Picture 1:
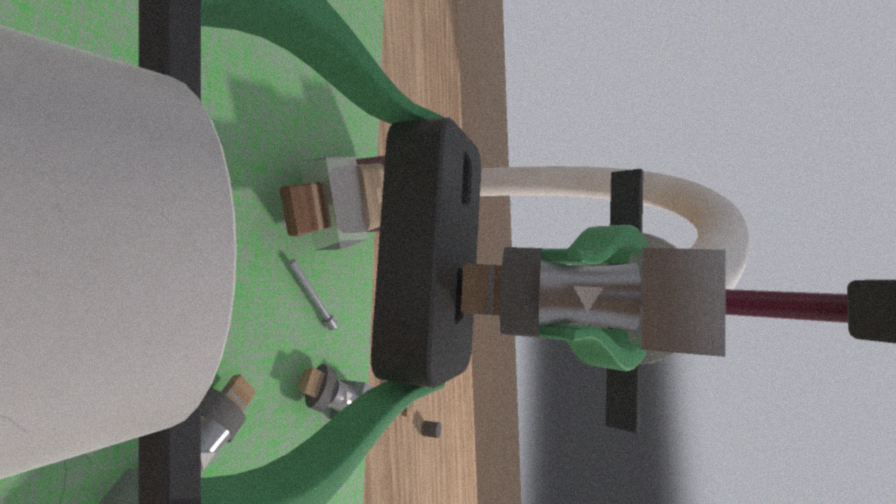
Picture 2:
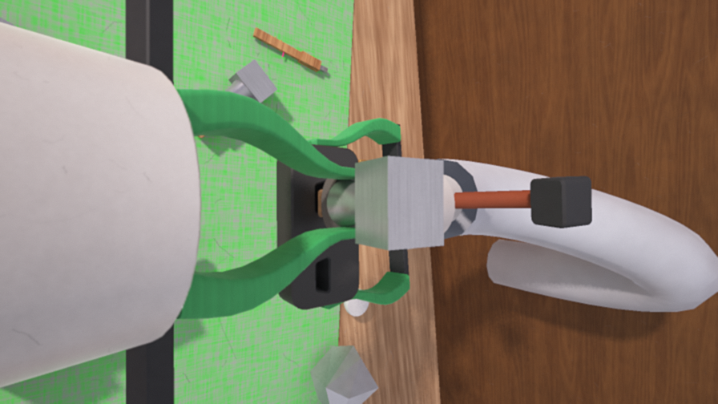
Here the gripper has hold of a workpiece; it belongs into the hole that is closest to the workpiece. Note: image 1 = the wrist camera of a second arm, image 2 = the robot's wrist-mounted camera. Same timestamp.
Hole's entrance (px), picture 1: x=460, y=295
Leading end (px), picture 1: x=464, y=288
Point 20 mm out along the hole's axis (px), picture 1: x=518, y=299
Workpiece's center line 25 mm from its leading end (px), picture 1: x=538, y=292
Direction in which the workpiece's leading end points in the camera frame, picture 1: [-0.97, -0.03, 0.26]
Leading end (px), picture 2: x=324, y=203
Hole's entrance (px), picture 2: x=322, y=198
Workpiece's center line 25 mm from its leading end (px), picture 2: x=346, y=203
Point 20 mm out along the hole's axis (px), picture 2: x=343, y=197
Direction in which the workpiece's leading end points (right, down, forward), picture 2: [-0.49, 0.01, 0.87]
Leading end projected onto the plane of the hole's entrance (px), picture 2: x=322, y=203
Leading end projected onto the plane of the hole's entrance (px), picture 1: x=460, y=287
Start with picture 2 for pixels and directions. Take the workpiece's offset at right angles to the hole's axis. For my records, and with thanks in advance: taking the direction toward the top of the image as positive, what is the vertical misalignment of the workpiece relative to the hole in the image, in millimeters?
-2.7 mm
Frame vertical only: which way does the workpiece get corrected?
Toward the top
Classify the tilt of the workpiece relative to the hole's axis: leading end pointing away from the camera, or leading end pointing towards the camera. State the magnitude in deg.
6 deg away
